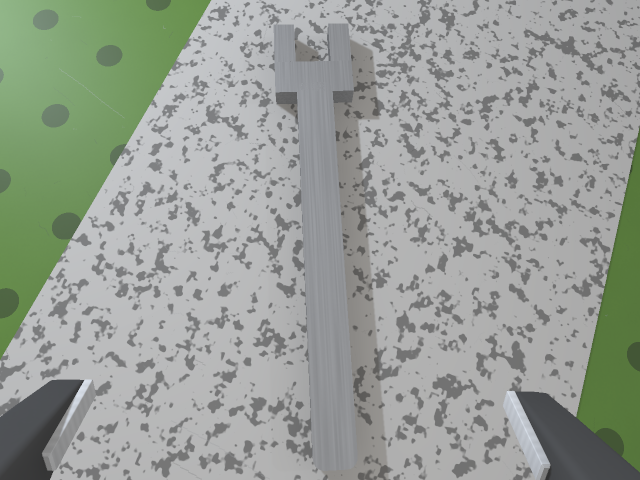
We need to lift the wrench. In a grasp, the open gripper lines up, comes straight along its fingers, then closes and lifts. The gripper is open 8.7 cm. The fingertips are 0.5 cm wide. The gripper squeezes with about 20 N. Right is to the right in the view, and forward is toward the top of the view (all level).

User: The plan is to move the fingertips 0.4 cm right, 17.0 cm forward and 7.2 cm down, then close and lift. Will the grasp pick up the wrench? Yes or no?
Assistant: No

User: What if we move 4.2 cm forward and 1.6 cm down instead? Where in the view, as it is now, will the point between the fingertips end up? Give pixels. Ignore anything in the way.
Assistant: (303, 229)

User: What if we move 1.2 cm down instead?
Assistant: (301, 392)

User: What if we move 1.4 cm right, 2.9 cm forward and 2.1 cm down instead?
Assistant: (353, 282)
